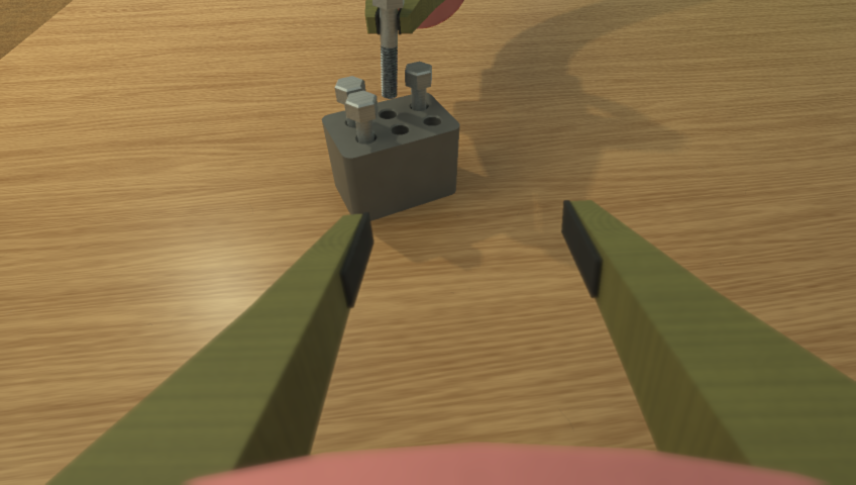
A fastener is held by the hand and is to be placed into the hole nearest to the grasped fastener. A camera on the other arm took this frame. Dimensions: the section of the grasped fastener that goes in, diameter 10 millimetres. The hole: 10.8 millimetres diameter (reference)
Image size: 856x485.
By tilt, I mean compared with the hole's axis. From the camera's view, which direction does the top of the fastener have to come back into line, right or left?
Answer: Left
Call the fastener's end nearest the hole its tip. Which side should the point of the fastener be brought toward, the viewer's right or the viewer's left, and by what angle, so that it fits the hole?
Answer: The viewer's right, 4°
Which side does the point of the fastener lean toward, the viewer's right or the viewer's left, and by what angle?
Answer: The viewer's left, 4°
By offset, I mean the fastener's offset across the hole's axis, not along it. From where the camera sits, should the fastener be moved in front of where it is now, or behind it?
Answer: in front
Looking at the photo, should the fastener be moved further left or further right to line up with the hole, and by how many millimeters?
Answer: Further left, 1.8 mm
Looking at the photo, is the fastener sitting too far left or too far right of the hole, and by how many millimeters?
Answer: Too far right, 1.8 mm
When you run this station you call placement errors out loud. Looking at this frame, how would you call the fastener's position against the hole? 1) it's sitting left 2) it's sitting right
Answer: 2
